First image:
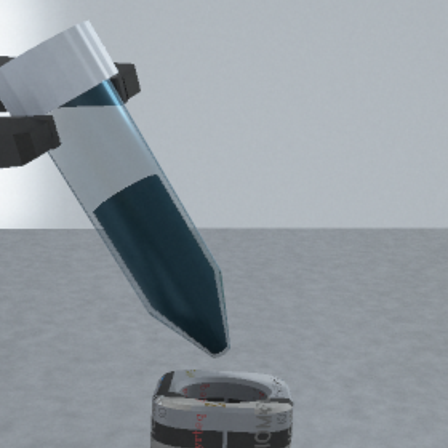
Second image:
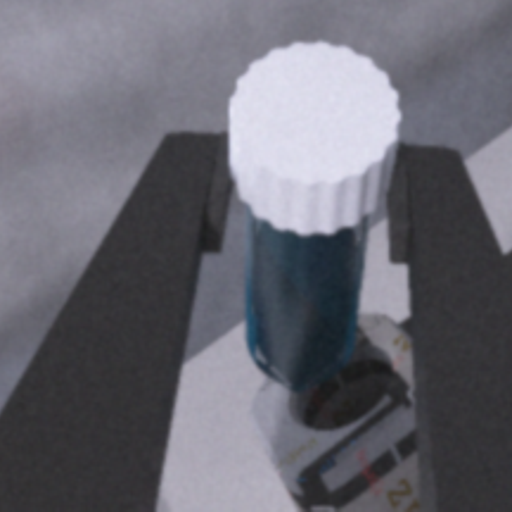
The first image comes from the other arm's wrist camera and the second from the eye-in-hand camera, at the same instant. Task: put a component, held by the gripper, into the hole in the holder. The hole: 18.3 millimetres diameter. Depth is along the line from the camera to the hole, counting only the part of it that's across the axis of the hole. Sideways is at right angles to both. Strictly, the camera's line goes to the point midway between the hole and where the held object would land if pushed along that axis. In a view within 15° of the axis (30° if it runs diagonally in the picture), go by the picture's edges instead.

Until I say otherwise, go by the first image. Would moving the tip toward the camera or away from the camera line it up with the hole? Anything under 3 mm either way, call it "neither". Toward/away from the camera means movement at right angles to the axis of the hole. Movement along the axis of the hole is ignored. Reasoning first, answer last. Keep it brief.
The first image: tip at (221, 351), hole at (223, 389)
The second image: tip at (297, 378), hole at (342, 381)
Let g be the gap along the axis, d the offset away from the first image's camera, and s the offset to the right in the first image
s ≈ -0.9 mm
In the first image it looks 7.8 mm out along the axis: 0.97 g + 0.26 d = 7.8
In the second image it looks -6.3 mm across the axis (right is positive): -0.99 d - 0.11 s = -6.3
Solving: g = 6.3 mm, d = 6.5 mm
Final answer: Toward

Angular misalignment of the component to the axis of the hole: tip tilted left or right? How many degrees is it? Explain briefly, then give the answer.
Tip at (221, 351)
50 mm back along its center line: (99, 150)
If it were straight, that would be at (234, 118)
The difference has a component of 128.8 px left
At about 4.89 px/mm, that's 128.8 / 4.89 = 26.3 mm
Its tail end leans asin(26.3 / 50) = 32° that way, so its tip points right
Final answer: Right, 32°

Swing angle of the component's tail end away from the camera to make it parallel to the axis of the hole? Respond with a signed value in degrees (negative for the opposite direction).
13

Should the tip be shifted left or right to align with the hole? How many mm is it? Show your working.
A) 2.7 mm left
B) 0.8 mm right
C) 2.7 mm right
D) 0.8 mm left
Tip at (221, 351), hole at (223, 389)
Gap along the axis ≈ 6.4 mm
Pushed straight in, it lands at (219, 380)
Its miss has a component of 4.0 px left
Scale that way ≈ 4.72 px/mm
Offset = 4.0 / 4.72 = 0.8 mm
Final answer: B
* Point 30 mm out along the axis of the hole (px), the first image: (231, 245)
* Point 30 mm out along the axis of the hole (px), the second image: (272, 241)
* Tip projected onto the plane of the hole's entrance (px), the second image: (312, 408)
